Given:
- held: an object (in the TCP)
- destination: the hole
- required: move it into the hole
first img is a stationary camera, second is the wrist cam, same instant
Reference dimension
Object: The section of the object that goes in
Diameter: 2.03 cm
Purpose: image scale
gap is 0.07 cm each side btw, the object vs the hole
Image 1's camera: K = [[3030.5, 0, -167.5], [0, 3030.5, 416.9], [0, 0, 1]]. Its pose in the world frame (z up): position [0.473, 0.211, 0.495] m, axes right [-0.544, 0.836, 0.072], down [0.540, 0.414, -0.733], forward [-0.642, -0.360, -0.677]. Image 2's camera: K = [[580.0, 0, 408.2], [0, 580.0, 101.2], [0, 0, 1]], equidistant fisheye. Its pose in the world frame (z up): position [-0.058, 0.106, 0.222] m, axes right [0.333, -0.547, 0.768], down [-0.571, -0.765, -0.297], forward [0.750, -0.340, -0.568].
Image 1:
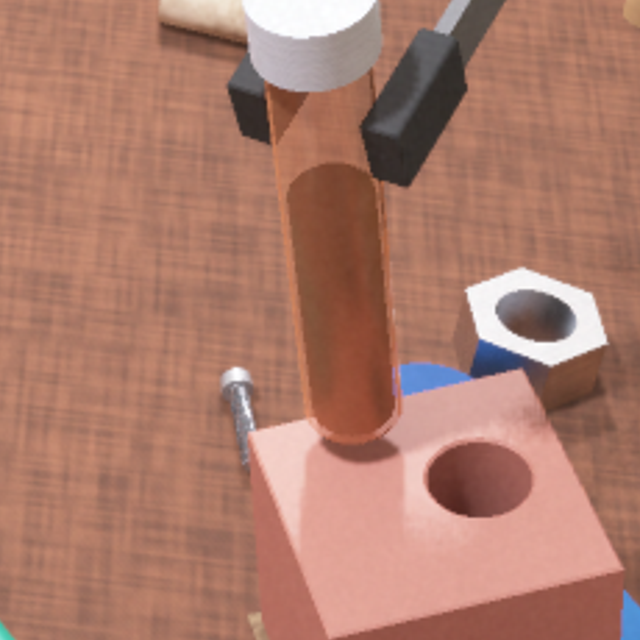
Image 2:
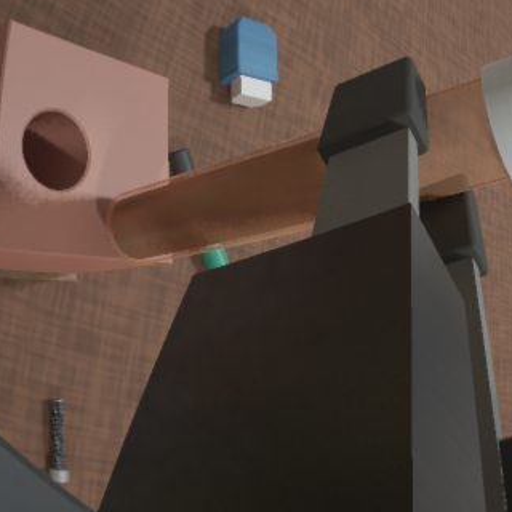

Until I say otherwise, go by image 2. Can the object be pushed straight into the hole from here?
Not yet. Tilt the object's rear end 4 degrees toward the viewer, pivoting on its tip. Move the object 26 mm toward the top of the picture and 12 mm toward the viewer. Then guide it straight in.
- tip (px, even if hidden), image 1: [354, 410]
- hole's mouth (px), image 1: [479, 477]
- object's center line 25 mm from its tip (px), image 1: [345, 330]
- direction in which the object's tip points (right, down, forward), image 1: [0.19, 0.65, 0.74]
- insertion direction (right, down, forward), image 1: [0.15, 0.70, 0.70]
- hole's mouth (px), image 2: [57, 149]
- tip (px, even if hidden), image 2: [131, 229]
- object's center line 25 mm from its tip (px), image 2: [194, 212]
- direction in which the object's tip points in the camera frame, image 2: [-0.90, 0.29, 0.32]
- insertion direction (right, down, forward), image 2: [-0.89, 0.25, 0.38]
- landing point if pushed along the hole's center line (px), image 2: [116, 231]
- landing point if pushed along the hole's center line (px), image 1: [355, 433]

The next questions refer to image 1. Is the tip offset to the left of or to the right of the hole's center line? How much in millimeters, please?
25 mm left

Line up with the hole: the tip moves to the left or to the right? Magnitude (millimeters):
25 mm right

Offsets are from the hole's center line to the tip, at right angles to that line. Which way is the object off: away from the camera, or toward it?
away

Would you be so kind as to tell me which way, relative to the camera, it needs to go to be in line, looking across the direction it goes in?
Toward the camera
